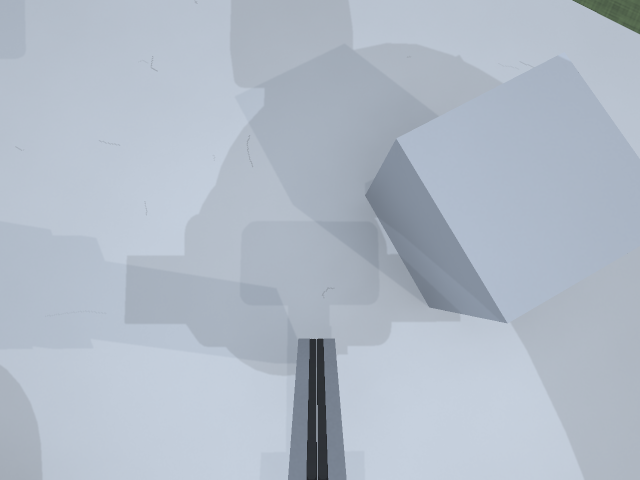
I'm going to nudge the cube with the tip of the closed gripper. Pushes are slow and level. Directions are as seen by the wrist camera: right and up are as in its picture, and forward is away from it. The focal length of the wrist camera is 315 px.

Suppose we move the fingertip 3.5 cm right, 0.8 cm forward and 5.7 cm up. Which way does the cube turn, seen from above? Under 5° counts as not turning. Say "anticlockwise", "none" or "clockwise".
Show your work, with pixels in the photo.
The push goes from (316, 364) to (418, 190).
In the photo, it goes mostly up.
The center of mass is at (483, 204). Projected to the push's height, it's at (467, 212).
The push's line passes left of the center of mass.
Pushing up, left of the center of mass, turns it clockwise.
Answer: clockwise

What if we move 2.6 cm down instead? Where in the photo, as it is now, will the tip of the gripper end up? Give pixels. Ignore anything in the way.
(316, 446)
